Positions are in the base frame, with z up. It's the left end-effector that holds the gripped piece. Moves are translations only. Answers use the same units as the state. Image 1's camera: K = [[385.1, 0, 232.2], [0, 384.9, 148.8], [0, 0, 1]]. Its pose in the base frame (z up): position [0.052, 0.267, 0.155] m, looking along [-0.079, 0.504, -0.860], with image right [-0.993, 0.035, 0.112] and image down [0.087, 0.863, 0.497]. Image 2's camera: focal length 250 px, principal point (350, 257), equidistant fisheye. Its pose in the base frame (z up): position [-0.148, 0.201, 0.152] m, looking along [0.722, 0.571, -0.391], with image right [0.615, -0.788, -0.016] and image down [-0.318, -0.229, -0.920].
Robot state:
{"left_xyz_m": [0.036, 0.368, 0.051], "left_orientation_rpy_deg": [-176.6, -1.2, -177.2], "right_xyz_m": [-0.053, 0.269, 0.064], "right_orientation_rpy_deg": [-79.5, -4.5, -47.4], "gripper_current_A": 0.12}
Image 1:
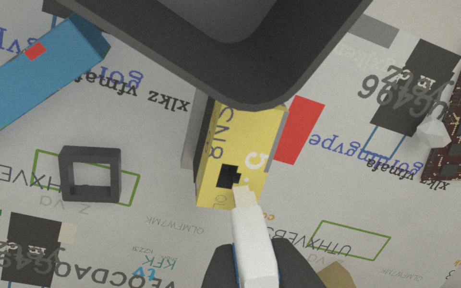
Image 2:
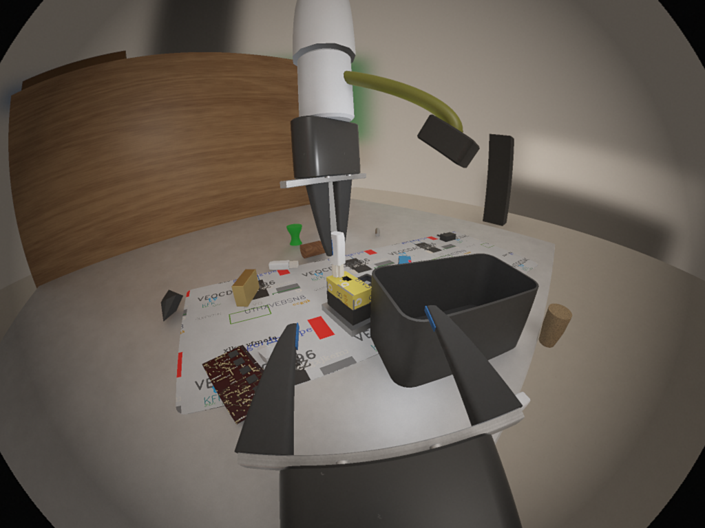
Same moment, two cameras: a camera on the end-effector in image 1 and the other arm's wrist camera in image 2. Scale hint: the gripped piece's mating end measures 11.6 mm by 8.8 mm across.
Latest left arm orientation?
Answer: [-176.6, -1.2, -177.2]
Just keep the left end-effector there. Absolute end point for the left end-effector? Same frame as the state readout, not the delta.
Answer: [0.036, 0.368, 0.051]
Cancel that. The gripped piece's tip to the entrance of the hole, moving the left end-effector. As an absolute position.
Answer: [0.041, 0.359, 0.047]
